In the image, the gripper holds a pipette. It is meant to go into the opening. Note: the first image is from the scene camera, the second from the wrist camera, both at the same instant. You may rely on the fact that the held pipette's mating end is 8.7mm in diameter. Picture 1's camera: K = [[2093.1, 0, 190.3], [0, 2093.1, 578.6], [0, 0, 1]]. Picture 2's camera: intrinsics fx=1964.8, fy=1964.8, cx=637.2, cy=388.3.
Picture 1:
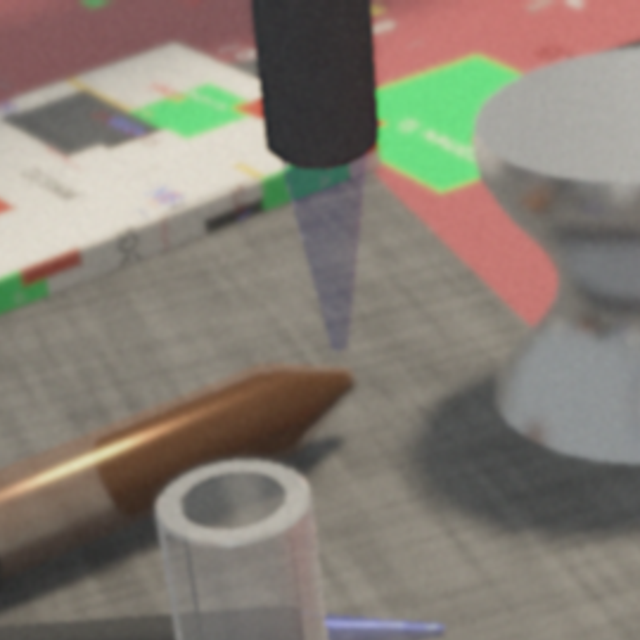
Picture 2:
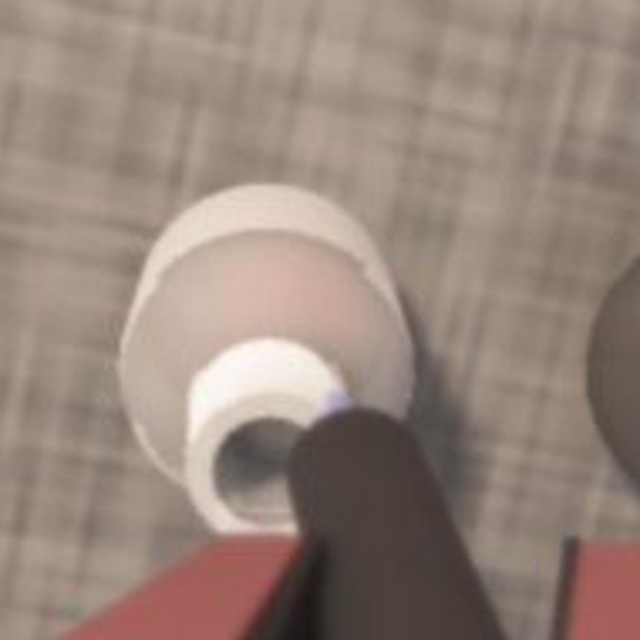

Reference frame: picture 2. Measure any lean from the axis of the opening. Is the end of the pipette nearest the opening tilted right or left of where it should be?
left
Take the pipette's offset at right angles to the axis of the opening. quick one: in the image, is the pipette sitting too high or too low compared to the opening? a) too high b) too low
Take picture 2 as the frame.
a
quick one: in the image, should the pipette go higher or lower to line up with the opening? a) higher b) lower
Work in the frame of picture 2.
b
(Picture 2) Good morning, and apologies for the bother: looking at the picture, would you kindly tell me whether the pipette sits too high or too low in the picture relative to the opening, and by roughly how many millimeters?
Too high, by 11.6 mm
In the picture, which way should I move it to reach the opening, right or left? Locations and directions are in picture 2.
left
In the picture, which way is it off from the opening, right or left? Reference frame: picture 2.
right
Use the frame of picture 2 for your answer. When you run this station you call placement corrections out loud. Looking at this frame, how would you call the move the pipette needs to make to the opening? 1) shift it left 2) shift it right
1
